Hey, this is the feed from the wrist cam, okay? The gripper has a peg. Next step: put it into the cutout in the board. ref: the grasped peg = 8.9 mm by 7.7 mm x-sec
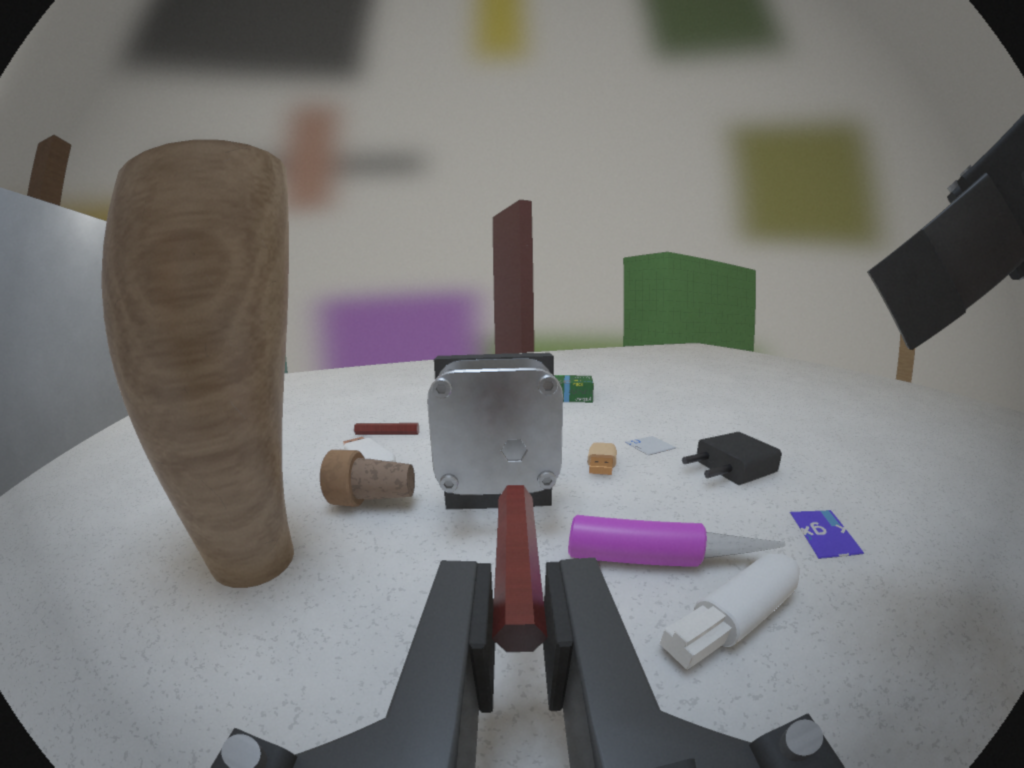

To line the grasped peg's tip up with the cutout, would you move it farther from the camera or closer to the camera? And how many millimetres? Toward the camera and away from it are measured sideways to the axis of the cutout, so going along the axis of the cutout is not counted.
0.5 mm closer
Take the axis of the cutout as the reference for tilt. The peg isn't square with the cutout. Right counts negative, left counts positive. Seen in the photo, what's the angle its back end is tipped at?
3°
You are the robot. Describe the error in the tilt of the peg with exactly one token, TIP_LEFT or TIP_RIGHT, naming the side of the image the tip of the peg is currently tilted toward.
TIP_RIGHT
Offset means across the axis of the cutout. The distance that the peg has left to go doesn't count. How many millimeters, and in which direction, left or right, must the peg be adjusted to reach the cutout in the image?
1.7 mm, right
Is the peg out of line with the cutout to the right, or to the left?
left
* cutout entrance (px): (514, 450)
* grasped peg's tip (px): (515, 497)
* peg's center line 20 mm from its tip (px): (516, 541)
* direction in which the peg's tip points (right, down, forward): [-0.01, -0.21, 0.98]
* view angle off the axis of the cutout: 23 degrees
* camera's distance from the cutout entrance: 12.9 cm
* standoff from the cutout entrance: 31.7 mm
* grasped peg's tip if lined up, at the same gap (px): (521, 495)
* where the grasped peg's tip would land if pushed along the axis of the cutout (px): (509, 452)
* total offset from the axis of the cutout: 1.8 mm
